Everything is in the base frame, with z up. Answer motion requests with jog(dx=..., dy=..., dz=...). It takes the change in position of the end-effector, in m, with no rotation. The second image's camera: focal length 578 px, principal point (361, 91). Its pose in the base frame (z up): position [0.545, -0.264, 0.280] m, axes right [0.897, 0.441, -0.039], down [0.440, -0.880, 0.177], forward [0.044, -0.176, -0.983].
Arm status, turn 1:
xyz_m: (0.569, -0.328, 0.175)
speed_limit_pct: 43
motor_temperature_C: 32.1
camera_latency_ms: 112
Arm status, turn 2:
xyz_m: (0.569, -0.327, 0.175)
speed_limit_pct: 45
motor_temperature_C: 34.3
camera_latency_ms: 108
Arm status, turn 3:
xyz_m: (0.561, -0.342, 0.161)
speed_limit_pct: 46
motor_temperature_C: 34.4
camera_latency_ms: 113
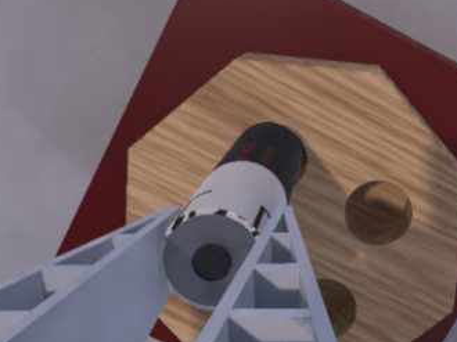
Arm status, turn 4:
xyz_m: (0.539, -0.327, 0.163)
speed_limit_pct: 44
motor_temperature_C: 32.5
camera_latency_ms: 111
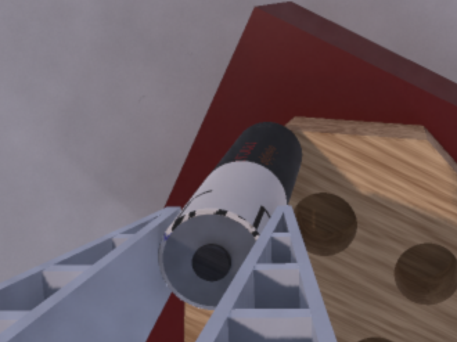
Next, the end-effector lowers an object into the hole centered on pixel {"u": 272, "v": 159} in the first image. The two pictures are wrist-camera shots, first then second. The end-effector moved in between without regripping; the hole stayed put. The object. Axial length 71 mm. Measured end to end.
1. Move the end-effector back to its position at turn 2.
jog(dx=0.030, dy=0.000, dz=0.012)
